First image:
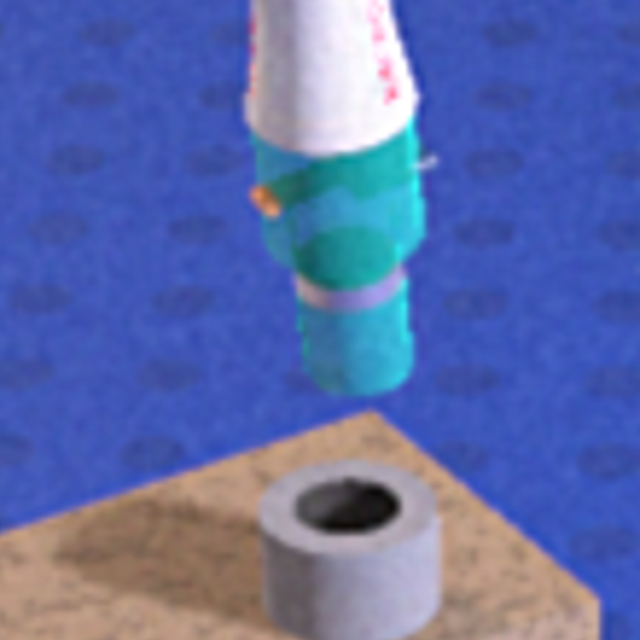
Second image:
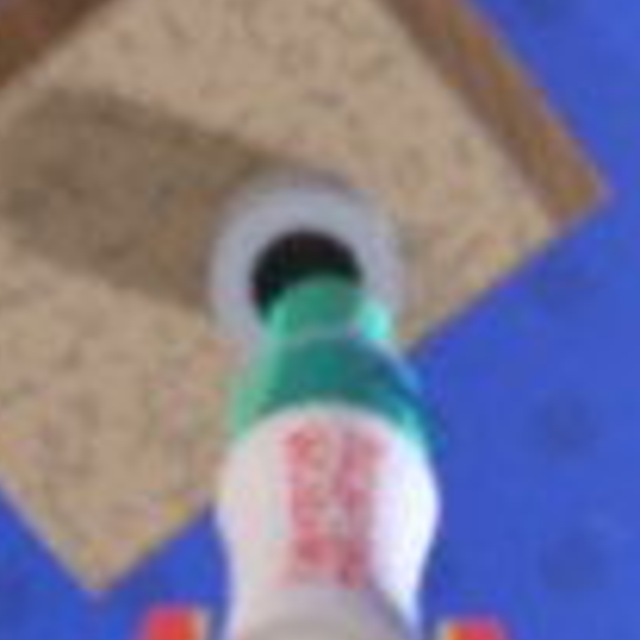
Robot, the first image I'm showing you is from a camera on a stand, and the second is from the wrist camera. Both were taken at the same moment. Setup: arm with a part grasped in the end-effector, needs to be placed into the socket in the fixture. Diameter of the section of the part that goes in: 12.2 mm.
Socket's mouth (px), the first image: (347, 507)
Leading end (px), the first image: (358, 366)
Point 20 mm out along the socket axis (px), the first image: (341, 361)
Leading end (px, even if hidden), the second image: (328, 333)
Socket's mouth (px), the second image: (306, 284)
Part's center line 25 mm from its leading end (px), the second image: (326, 441)
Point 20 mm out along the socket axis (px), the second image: (309, 334)
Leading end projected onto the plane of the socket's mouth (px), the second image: (323, 284)
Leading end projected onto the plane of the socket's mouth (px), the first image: (363, 507)
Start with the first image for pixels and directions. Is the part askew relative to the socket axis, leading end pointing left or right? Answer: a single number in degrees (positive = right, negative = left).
3
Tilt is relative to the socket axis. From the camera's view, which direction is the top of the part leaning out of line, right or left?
Left
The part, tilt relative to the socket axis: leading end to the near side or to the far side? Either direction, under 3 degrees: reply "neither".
Far side
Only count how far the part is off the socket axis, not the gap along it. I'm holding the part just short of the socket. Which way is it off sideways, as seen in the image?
Right.
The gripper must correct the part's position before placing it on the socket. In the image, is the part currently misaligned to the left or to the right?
To the right
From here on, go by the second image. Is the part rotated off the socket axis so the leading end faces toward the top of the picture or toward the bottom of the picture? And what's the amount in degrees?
7 degrees up
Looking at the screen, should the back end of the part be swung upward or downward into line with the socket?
upward
